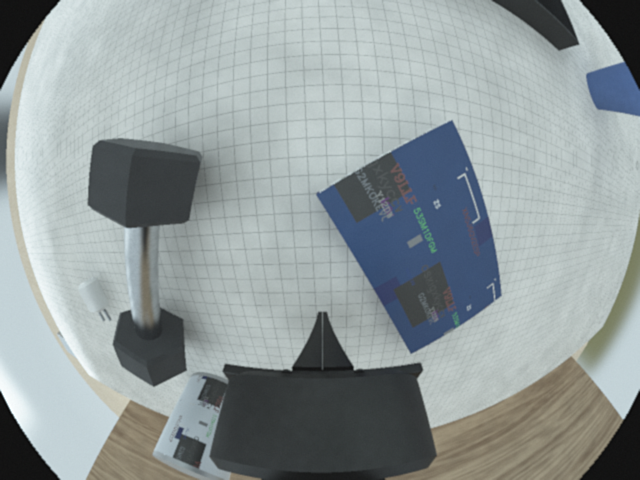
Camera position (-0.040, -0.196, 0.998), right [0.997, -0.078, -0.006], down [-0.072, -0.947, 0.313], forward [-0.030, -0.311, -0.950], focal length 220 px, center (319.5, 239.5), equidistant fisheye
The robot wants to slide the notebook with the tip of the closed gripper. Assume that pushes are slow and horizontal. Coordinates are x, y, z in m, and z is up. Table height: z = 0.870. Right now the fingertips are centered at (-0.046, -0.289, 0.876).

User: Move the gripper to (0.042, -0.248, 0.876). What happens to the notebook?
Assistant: It slides along with almost no turn.
